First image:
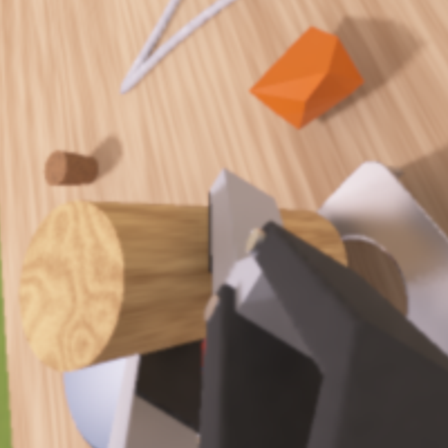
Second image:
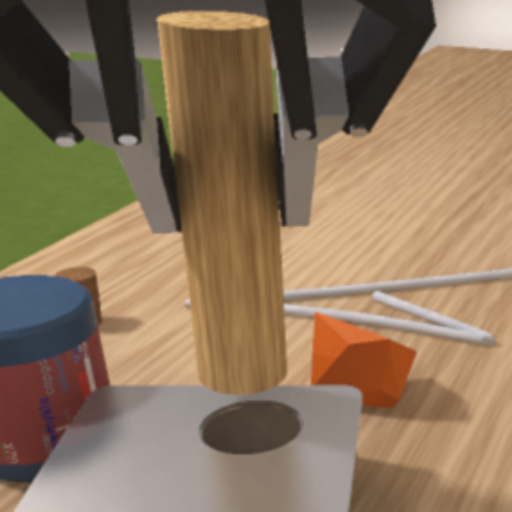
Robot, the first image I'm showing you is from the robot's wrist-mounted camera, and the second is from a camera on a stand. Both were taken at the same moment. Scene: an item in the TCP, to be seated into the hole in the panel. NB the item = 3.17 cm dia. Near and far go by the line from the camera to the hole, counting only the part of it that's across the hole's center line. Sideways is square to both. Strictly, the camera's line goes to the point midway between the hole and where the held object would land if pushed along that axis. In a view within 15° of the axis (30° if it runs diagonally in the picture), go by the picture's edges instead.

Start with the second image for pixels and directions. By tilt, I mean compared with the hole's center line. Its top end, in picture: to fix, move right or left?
left
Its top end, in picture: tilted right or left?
right
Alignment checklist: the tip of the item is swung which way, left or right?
left
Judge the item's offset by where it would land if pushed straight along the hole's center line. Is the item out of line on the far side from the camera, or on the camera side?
On the far side from the camera, 18.1 mm.
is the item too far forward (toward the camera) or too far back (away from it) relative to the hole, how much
too far back, 18.1 mm
